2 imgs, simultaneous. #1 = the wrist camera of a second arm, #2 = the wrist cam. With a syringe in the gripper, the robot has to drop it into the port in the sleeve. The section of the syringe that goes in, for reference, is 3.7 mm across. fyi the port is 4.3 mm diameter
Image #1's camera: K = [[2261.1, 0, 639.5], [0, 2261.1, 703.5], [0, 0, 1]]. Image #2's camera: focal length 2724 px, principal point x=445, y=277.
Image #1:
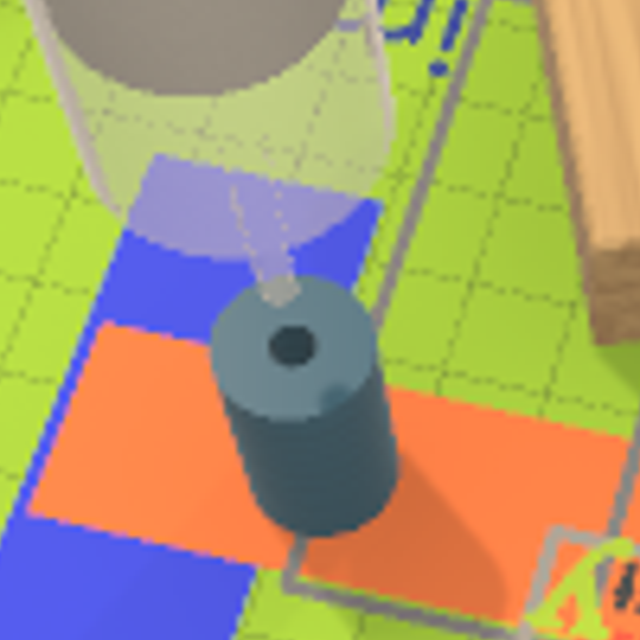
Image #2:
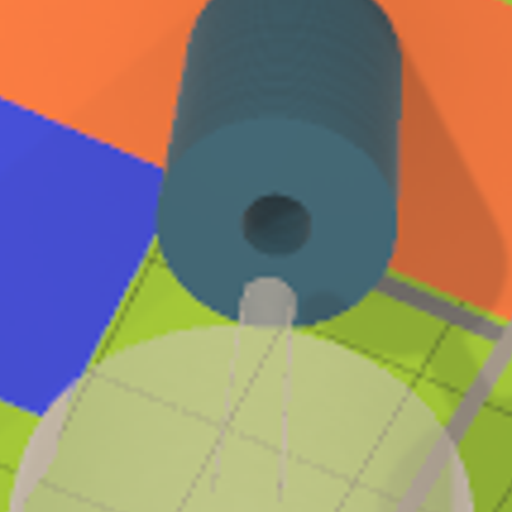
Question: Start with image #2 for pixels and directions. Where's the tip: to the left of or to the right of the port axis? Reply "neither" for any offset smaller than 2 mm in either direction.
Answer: neither

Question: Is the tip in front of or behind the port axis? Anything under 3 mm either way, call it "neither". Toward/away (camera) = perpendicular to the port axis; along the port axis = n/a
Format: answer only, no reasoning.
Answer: neither

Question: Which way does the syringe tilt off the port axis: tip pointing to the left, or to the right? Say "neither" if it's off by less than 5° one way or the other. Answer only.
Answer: neither
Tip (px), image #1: x=278, y=290
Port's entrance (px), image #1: x=292, y=346
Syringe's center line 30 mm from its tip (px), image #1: x=220, y=59
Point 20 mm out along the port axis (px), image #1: x=259, y=212
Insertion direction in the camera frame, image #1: [-0.01, 0.38, 0.92]
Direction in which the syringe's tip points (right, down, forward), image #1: [-0.01, 0.38, 0.92]
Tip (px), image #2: x=268, y=298
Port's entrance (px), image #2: x=276, y=225
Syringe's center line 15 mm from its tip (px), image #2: x=252, y=441
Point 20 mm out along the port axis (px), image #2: x=257, y=403
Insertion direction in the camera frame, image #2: [0.00, -0.50, 0.86]
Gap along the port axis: 8.7 mm
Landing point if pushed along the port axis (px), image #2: x=276, y=225
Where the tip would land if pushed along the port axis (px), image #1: x=292, y=346
